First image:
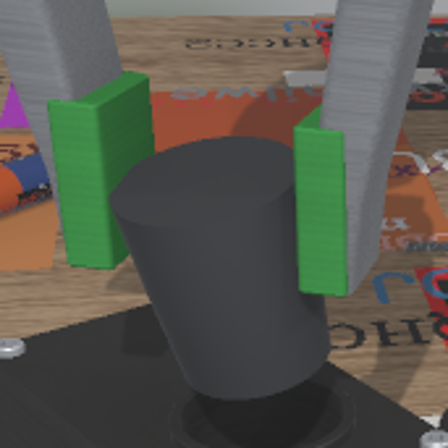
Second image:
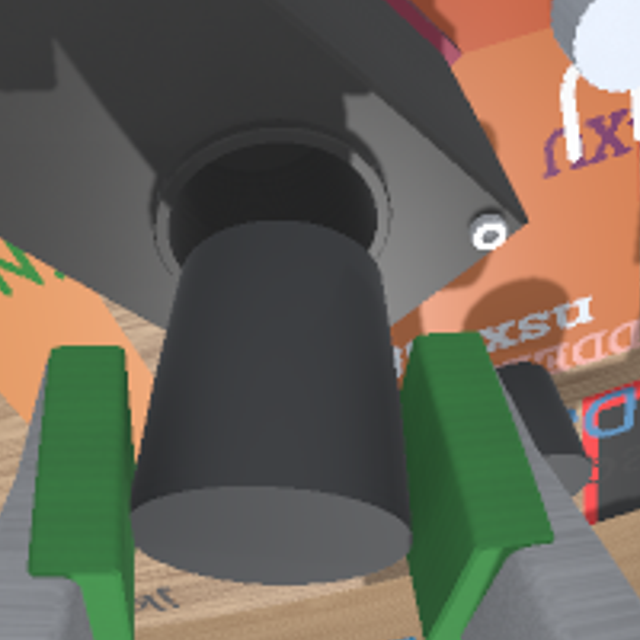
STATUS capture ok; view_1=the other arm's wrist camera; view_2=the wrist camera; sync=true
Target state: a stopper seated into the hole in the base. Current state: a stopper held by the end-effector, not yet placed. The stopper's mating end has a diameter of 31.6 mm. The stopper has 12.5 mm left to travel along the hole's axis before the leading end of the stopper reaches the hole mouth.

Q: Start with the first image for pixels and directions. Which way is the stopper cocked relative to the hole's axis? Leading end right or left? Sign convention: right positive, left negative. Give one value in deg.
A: 9
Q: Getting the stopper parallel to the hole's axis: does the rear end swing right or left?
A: Right
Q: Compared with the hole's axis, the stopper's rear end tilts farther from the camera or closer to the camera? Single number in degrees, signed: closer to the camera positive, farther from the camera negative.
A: 6
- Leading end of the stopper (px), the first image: [257, 355]
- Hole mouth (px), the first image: [263, 412]
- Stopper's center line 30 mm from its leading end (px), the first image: [216, 216]
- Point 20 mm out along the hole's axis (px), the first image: [254, 320]
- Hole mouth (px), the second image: [273, 230]
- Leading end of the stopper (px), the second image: [281, 288]
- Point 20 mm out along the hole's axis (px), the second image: [286, 326]
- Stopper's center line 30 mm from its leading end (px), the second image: [271, 486]
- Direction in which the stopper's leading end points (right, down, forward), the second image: [0.10, -0.77, 0.63]
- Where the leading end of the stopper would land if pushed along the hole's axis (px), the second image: [273, 230]
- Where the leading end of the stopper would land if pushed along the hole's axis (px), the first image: [263, 412]
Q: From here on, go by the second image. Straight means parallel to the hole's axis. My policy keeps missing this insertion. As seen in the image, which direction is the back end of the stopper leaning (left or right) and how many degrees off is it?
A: Left, 8 degrees
